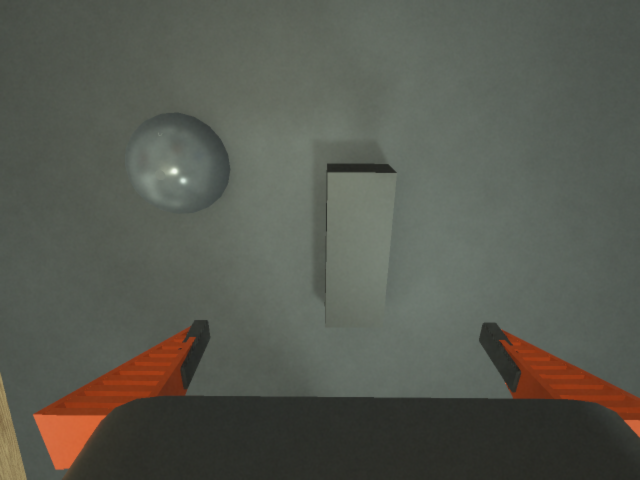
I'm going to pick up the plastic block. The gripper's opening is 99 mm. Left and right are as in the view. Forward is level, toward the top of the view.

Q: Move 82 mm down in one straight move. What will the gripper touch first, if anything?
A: Nothing

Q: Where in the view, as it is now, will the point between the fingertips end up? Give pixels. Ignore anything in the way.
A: (335, 242)

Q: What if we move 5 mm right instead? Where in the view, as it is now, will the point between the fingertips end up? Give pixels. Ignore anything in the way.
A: (357, 330)

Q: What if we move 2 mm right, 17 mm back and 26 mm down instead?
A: (344, 325)
